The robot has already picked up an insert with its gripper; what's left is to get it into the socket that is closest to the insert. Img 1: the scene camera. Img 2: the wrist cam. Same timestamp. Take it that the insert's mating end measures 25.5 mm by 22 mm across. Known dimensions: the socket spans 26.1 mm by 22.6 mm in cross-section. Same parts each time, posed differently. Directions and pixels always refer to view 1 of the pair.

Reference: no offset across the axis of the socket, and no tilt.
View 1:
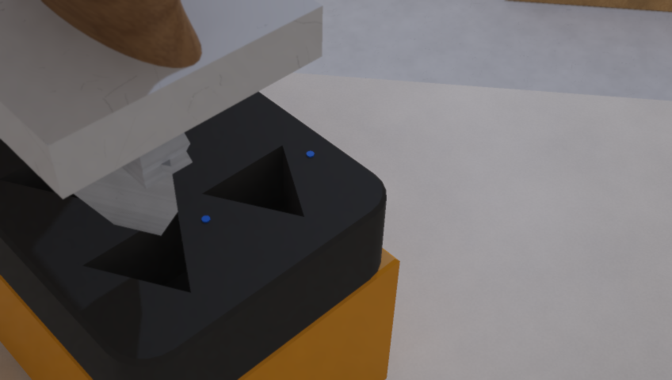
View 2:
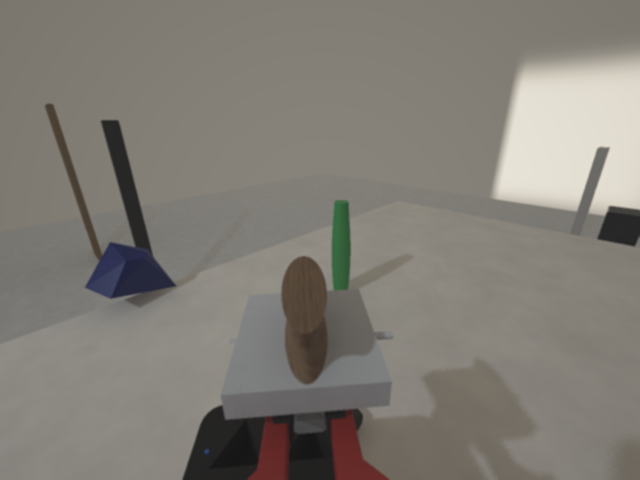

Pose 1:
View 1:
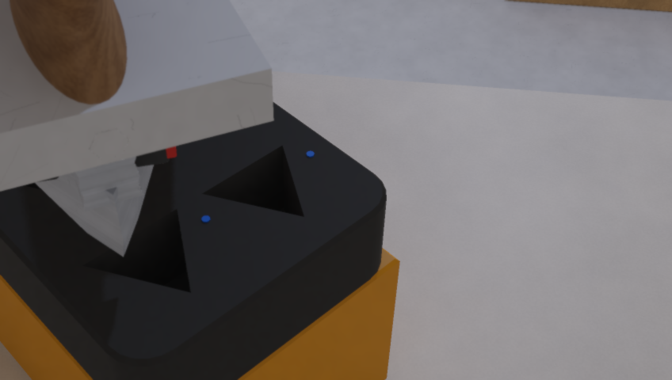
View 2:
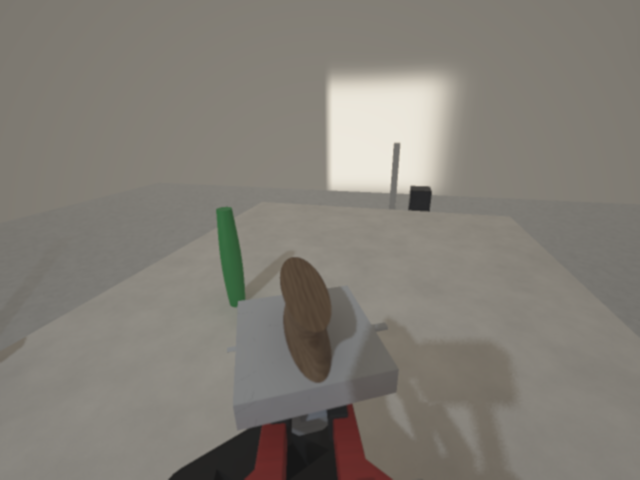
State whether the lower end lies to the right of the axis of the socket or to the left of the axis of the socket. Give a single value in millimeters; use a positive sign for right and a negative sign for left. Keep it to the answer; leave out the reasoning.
-6.3

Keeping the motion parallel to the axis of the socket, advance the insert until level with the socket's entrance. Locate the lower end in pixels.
(124, 272)

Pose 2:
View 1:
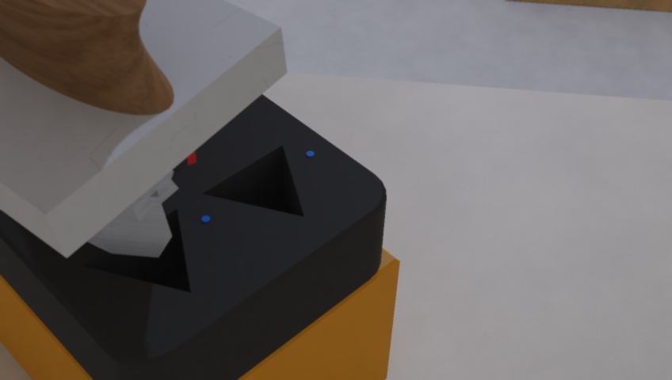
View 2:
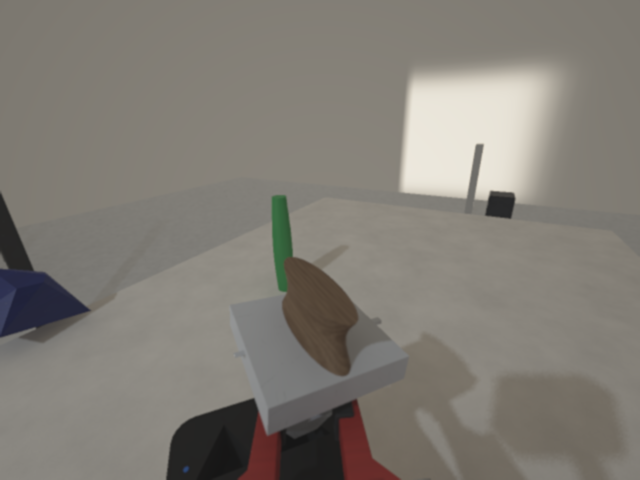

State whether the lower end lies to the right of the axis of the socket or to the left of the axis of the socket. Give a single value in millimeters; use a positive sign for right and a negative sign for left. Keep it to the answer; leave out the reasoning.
-2.0

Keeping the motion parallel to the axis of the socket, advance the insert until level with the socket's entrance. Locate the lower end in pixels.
(140, 251)

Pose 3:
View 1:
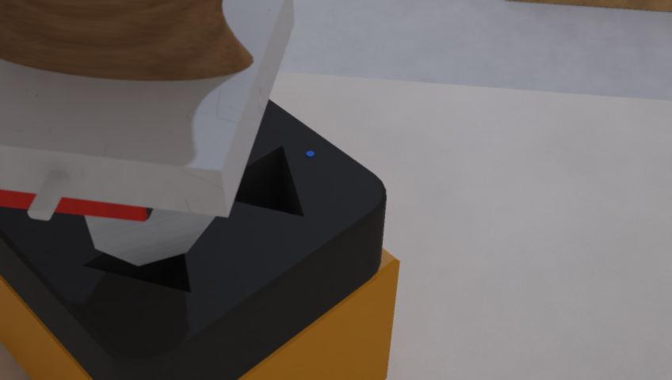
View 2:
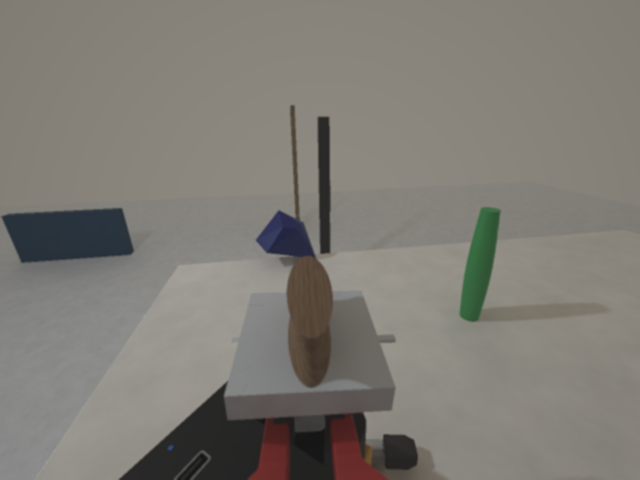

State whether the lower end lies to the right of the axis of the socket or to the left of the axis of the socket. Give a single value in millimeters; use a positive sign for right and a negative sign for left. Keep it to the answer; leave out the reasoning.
2.2

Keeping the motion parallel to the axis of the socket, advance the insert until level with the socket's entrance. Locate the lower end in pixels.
(160, 256)
